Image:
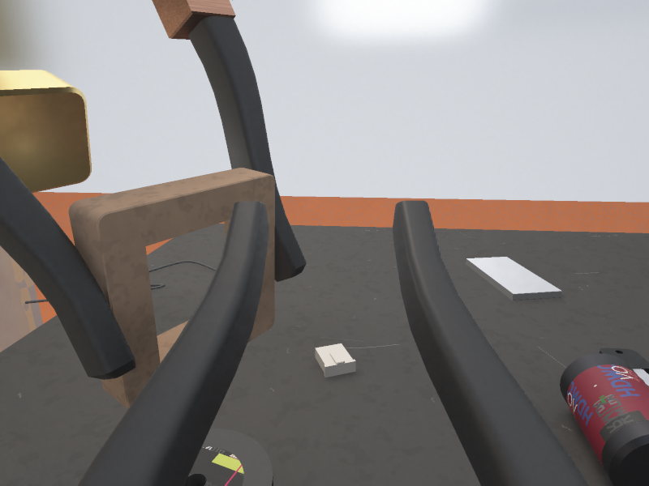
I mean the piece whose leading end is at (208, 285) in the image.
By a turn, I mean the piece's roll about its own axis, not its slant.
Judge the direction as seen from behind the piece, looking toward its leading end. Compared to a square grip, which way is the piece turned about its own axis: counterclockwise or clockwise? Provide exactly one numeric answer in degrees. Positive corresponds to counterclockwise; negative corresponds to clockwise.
2
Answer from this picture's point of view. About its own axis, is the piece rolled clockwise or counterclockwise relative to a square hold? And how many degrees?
Clockwise, 2°
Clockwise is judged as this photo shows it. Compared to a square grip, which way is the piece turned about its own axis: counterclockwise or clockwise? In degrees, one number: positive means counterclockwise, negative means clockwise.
-2
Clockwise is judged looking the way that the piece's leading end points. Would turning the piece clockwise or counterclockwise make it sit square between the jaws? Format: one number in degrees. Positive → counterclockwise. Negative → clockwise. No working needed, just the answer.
-2
